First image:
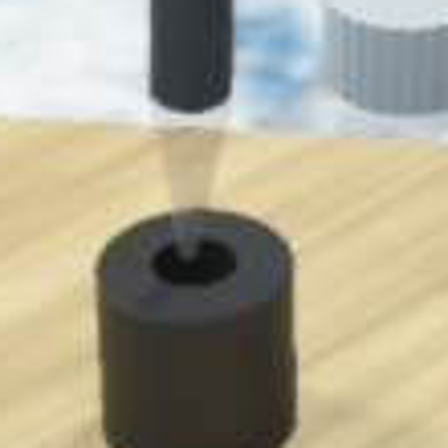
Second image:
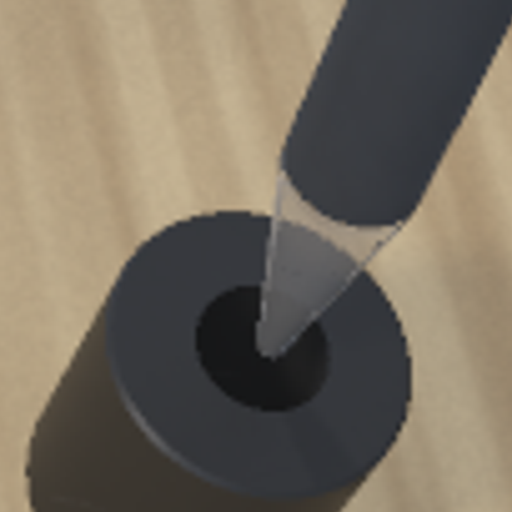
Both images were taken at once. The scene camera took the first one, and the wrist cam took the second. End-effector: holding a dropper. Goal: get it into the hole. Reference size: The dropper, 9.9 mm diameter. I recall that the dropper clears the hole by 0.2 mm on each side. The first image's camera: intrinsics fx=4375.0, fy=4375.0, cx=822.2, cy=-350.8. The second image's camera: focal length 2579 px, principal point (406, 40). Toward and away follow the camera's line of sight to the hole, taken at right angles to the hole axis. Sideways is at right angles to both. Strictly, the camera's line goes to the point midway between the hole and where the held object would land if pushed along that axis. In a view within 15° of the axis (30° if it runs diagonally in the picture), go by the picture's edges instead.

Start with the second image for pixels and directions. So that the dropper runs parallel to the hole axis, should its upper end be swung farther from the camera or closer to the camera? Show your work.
Bottom at (270, 346)
30 mm back along its center line: (390, 91)
If it were straight, that would be at (420, 124)
The difference has a component of 12.7 px farther from the camera
At about 11.95 px/mm, that's 12.7 / 11.95 = 1.1 mm
Its upper end leans asin(1.1 / 30) = 2° that way, so its bottom points closer to the camera
Final answer: Closer
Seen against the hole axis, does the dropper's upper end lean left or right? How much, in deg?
Left, 5°
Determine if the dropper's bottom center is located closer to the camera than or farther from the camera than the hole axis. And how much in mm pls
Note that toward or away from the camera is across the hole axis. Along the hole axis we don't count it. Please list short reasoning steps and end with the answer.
The second image: bottom at (270, 346), hole at (263, 347)
The first image: bottom at (188, 254), hole at (194, 262)
Let g be the gap along the axis, d the offset away from the second image's camera, and s the offset to the right in the second image
s ≈ 0.4 mm
In the second image it looks 0.3 mm out along the axis: 0.56 g + 0.83 d = 0.3
In the first image it looks 1.0 mm out along the axis: 0.82 g - 0.02 d - 0.57 s = 1.0
Solving: g = 1.5 mm, d = -0.6 mm
Final answer: Closer, 0.6 mm
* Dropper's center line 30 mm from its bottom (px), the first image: (190, 28)
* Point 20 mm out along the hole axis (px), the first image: (189, 121)
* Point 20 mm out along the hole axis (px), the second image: (357, 207)
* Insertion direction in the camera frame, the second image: [-0.36, 0.56, 0.75]
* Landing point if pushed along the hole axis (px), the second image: (263, 356)
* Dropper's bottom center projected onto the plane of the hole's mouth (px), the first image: (189, 264)
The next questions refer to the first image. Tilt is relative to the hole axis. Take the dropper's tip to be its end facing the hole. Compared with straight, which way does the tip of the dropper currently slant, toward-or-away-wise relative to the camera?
Toward the camera
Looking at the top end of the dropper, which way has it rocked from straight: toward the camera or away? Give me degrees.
Away from the camera, 5°
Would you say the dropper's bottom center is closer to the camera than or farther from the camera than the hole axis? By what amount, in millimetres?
Closer, 0.3 mm
